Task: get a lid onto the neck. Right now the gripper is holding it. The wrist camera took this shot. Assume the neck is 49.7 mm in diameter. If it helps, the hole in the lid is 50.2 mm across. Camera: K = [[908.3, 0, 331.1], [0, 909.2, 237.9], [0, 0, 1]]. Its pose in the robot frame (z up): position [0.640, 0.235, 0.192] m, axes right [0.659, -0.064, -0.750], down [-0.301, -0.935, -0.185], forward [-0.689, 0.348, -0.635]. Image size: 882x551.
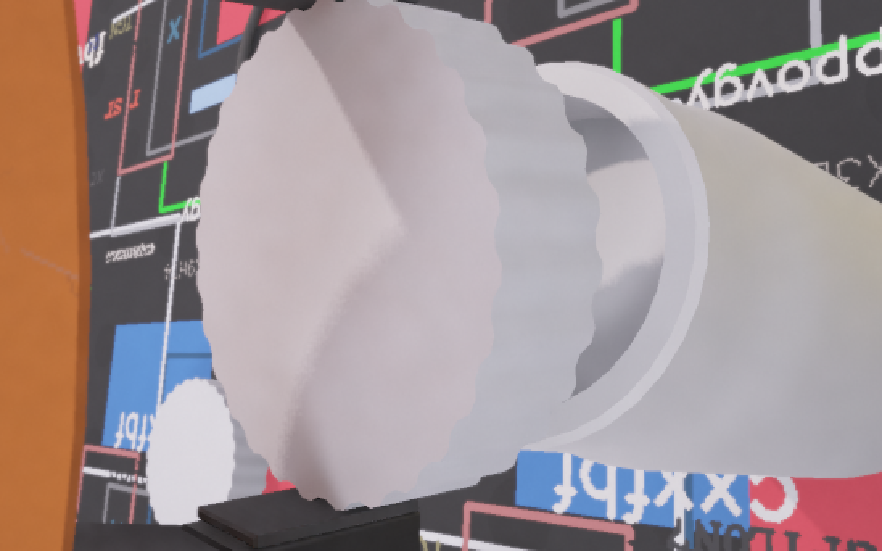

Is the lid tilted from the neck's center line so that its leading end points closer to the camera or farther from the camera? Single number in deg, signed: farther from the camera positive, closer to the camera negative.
-2
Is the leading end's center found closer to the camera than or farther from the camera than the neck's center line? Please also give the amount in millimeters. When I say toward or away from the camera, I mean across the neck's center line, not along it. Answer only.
0.7 mm farther
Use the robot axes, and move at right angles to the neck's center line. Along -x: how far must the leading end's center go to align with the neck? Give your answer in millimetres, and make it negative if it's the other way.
-2.3
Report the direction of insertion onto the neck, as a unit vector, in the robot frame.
[0.00, 0.00, -1.00]
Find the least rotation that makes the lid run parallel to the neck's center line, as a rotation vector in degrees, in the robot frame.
[-9, 7, 0]
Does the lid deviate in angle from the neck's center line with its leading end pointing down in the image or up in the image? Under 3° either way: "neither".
up
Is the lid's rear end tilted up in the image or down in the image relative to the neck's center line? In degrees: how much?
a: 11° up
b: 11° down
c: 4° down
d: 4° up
b
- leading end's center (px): [408, 250]
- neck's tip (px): [516, 249]
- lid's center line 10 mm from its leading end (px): [339, 251]
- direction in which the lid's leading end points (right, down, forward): [0.81, 0.00, 0.59]
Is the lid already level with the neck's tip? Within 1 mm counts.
no
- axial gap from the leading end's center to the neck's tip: 17.7 mm
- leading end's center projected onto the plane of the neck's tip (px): [505, 274]
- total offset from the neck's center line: 3.6 mm
